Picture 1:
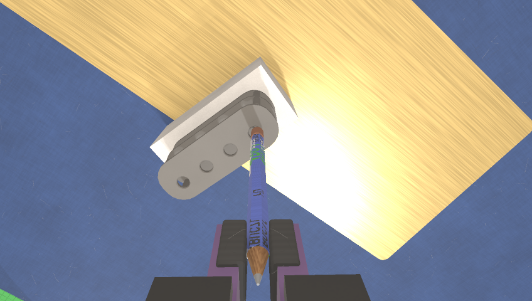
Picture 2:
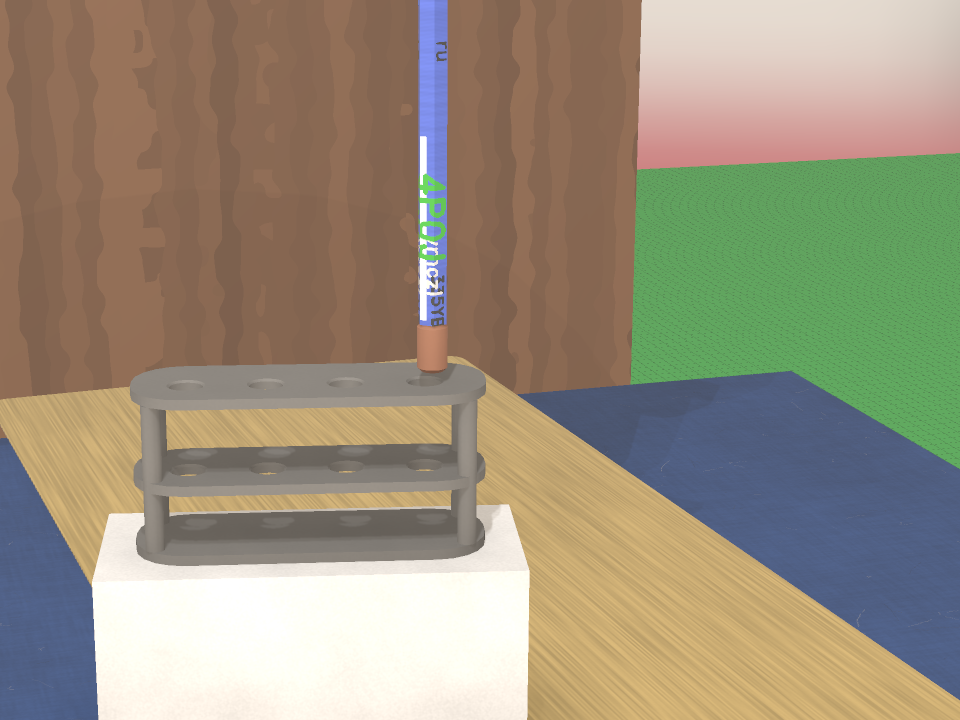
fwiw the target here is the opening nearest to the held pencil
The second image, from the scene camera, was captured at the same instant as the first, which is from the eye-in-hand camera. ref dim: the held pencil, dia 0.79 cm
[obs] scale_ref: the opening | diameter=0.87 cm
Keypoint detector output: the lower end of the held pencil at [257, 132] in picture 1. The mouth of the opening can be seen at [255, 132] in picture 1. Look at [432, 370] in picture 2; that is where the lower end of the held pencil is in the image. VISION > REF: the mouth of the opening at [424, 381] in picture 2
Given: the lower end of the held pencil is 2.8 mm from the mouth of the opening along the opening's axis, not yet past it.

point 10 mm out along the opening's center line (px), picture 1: [255, 138]
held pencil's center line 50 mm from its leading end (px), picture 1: [257, 165]
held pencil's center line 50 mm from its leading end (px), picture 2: [432, 179]
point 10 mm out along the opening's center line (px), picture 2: [424, 343]
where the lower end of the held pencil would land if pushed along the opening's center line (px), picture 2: [432, 380]
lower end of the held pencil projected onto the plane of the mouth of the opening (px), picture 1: [257, 130]
